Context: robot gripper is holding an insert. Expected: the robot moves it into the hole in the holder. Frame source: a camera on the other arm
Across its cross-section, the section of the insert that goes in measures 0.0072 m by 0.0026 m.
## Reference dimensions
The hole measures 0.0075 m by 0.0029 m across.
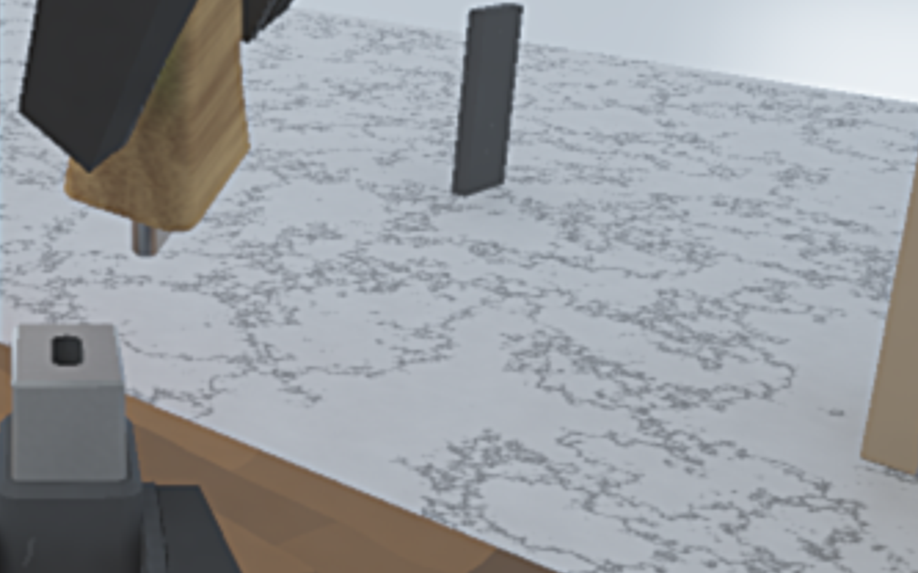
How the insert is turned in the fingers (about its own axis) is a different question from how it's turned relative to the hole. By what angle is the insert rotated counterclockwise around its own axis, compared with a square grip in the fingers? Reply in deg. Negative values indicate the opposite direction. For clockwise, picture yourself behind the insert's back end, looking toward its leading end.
11
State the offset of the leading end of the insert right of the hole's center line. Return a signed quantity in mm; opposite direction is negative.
7.8
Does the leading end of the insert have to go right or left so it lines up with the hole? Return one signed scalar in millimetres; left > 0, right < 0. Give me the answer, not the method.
7.8
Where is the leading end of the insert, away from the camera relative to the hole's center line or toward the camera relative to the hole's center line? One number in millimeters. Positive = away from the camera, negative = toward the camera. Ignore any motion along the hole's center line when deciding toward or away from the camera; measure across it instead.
8.5
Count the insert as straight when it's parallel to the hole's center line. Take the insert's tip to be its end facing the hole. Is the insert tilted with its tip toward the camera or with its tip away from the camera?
It's tilted 25° with its tip away from the camera.
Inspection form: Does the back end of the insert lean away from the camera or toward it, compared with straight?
The back end leans 25° toward the camera.
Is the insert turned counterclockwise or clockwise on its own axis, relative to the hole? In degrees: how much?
clockwise, 30°
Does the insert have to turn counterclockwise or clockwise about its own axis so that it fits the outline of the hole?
counterclockwise
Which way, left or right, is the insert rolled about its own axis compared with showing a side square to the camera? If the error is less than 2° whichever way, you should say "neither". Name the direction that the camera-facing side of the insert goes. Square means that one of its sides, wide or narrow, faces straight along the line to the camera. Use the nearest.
left
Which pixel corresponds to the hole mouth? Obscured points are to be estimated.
(67, 350)
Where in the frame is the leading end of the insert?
(156, 233)
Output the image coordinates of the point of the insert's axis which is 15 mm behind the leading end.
(159, 102)
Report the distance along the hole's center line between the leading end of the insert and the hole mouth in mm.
8.1 mm
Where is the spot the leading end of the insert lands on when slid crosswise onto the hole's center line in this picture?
(66, 262)
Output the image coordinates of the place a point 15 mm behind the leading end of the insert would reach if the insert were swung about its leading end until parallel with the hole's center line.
(159, 70)
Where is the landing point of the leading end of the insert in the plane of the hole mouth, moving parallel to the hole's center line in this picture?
(154, 317)
